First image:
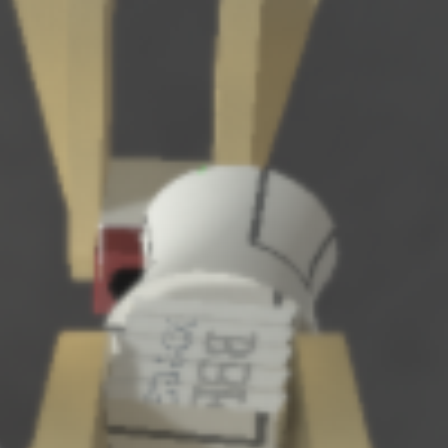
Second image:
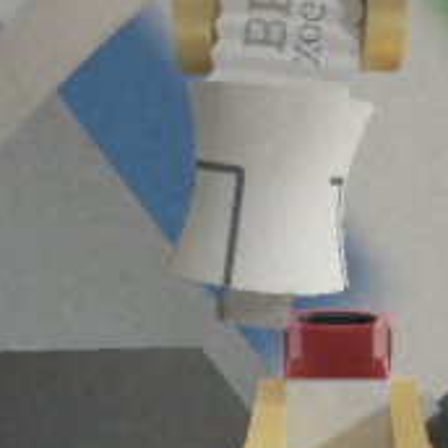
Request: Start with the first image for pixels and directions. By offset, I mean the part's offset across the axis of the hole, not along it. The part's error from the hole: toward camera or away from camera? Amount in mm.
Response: Toward camera, 10.4 mm.
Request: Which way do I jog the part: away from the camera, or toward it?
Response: away
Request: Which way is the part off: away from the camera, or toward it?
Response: toward
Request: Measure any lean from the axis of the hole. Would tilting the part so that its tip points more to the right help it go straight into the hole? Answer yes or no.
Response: no
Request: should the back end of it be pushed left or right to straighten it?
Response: right
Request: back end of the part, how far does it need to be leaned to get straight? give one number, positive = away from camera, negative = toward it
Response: -3°
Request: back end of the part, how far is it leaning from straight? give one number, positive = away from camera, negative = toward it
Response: +3°
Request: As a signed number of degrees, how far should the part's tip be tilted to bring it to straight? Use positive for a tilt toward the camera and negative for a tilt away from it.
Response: -3°
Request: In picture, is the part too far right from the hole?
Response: Yes
